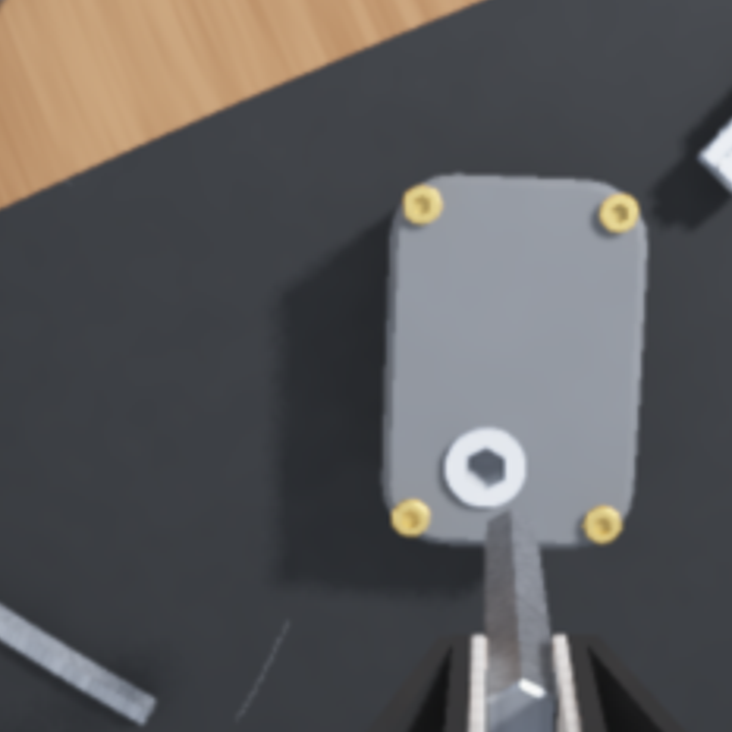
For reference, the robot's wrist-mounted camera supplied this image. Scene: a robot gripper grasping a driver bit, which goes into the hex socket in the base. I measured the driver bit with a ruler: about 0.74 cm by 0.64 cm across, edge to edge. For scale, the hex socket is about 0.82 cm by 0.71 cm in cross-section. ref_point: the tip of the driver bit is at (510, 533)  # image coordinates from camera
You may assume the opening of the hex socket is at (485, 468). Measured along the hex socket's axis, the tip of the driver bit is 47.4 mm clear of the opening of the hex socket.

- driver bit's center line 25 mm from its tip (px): (514, 600)
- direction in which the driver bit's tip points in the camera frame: [0.00, 0.00, 1.00]
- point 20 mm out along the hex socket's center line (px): (485, 499)
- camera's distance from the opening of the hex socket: 19.7 cm
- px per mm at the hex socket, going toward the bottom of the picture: 5.5
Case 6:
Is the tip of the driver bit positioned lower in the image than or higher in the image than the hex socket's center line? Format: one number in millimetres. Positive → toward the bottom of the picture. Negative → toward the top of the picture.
-3.0
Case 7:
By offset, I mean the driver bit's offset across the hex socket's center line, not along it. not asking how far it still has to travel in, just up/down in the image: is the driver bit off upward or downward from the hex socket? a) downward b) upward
b
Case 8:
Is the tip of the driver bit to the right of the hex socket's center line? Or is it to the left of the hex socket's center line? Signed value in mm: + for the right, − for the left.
3.5
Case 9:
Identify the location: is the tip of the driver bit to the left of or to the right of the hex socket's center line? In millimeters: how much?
3.5 mm right
